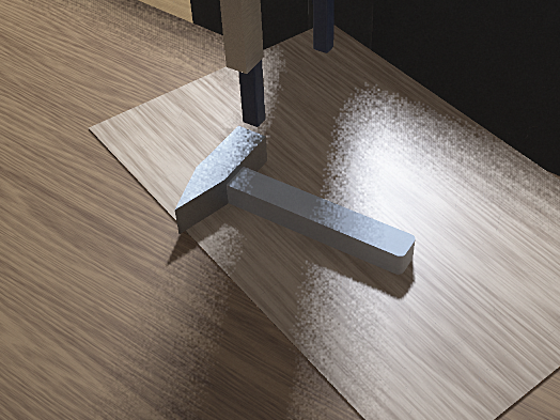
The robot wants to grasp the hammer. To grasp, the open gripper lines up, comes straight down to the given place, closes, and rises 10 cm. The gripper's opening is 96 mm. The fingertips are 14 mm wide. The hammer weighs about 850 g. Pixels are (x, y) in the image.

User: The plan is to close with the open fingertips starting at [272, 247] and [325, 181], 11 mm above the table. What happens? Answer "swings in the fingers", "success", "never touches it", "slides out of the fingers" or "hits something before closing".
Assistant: swings in the fingers
